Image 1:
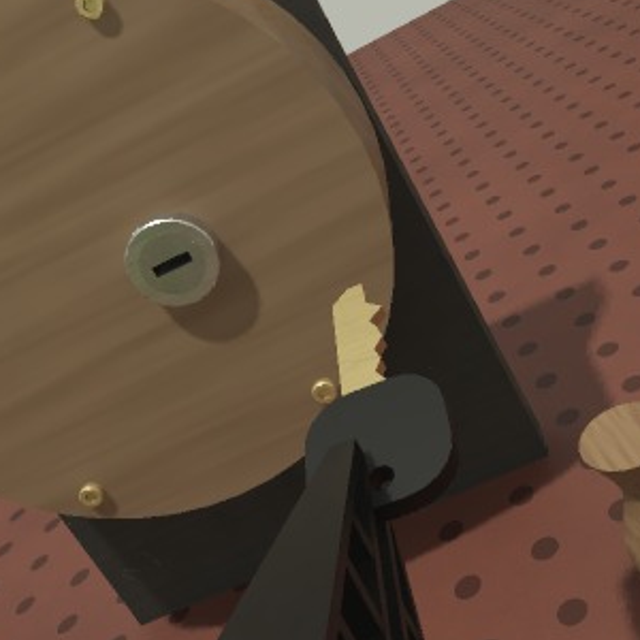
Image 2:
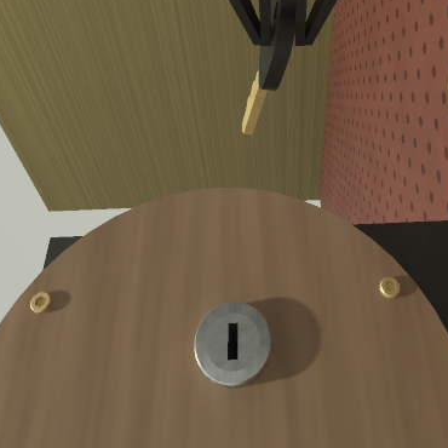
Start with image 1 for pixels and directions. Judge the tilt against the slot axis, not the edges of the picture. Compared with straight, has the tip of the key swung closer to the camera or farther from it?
closer
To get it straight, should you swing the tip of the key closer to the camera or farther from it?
farther
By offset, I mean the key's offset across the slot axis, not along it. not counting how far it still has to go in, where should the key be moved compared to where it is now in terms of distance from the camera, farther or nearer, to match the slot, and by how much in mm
farther, 23.5 mm
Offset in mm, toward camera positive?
23.5 mm
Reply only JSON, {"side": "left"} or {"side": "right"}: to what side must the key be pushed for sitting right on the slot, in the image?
{"side": "left"}
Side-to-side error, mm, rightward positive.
36.3 mm
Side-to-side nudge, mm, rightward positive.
-36.3 mm
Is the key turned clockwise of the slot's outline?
Yes.
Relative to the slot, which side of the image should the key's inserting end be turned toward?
Right
